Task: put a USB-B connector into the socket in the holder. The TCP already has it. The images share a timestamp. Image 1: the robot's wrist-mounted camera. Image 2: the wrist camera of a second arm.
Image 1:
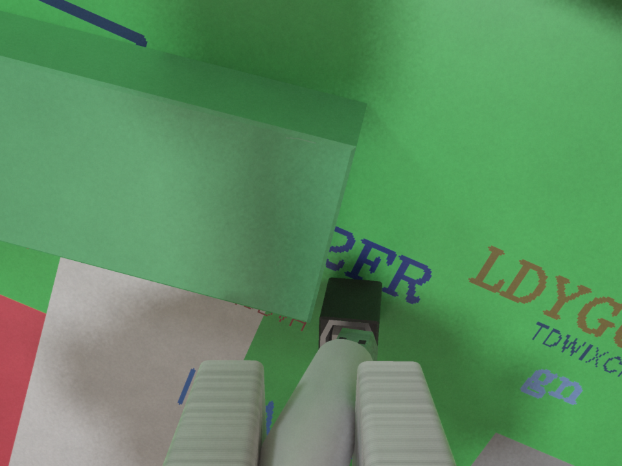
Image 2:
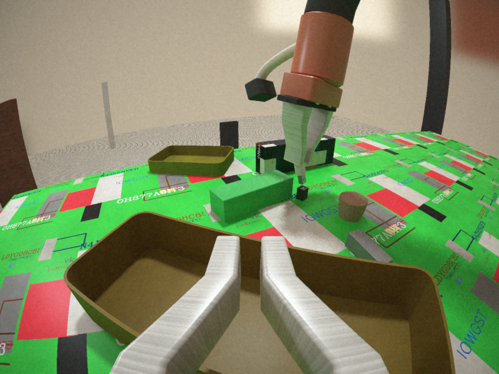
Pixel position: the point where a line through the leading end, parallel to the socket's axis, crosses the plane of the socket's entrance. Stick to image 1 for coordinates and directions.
[358, 333]
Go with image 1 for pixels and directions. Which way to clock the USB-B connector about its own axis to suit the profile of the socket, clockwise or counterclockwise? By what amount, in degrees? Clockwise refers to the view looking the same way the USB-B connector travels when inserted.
0°
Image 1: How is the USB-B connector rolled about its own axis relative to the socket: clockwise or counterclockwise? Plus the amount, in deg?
0°
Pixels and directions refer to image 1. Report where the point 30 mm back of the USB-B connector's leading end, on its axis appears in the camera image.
[319, 429]
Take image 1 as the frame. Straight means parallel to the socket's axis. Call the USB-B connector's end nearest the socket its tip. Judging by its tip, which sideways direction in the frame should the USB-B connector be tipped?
Left
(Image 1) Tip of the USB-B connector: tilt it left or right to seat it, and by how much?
Left by 7°
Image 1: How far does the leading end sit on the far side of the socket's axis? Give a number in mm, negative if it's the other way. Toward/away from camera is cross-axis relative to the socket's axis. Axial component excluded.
-3
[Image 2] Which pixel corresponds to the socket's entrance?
[302, 187]
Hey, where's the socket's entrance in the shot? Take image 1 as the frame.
[347, 343]
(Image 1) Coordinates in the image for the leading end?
[356, 347]
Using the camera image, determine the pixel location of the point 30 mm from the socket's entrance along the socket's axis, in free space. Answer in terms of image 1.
[330, 459]
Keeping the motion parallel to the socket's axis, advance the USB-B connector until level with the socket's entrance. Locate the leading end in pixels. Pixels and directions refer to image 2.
[302, 186]
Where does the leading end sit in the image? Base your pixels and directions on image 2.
[302, 183]
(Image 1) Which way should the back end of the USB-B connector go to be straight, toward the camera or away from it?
Away from the camera, by 12°.
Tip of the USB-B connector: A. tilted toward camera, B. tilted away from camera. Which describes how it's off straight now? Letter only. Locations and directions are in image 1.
B
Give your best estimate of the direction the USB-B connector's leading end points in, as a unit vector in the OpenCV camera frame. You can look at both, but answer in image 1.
[0.24, -0.21, 0.95]
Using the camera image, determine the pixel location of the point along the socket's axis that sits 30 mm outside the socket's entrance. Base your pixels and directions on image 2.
[305, 165]
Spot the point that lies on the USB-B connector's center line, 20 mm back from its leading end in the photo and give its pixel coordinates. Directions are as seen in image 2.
[299, 168]
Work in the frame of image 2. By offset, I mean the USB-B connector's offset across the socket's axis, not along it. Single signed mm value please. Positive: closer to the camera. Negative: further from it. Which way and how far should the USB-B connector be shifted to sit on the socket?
3
